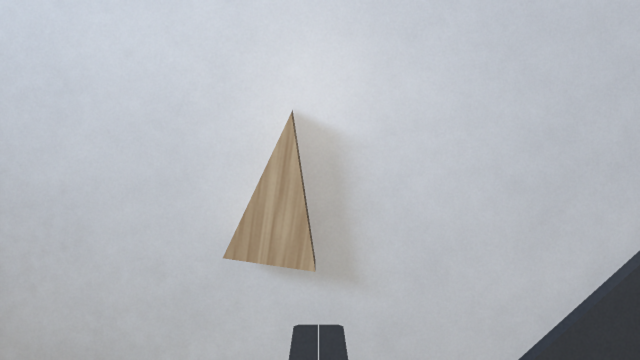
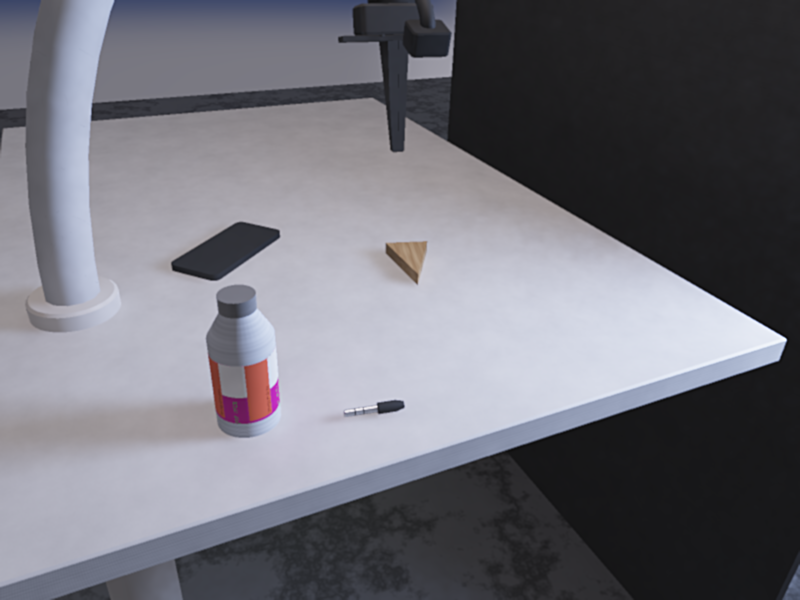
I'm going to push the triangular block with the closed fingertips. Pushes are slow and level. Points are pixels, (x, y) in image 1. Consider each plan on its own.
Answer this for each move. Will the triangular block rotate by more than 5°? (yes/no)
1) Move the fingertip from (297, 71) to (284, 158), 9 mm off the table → no
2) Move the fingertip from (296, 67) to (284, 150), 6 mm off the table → no
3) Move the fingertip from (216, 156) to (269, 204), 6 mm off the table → no
